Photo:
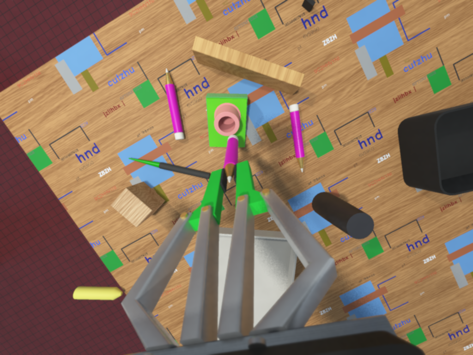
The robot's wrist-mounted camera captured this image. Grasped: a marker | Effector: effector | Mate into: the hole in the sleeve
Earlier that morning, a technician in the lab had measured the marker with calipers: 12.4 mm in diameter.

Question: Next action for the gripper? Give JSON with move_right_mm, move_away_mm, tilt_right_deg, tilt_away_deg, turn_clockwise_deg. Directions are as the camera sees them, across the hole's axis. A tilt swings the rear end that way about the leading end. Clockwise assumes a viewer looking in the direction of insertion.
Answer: {"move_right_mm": -8.5, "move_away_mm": -12.2, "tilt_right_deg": 1, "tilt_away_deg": 7, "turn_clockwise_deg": 0}
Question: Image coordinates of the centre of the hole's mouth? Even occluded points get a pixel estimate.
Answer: (226, 124)
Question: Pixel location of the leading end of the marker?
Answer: (233, 139)
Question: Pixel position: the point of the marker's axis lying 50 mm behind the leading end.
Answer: (231, 157)
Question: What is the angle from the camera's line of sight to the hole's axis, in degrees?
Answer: 22.6 degrees
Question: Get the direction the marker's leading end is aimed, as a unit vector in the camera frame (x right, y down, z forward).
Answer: [0.01, -0.50, 0.86]
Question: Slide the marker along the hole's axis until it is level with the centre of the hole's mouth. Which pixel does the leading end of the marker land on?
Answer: (233, 134)
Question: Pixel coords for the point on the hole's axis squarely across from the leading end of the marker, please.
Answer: (226, 129)
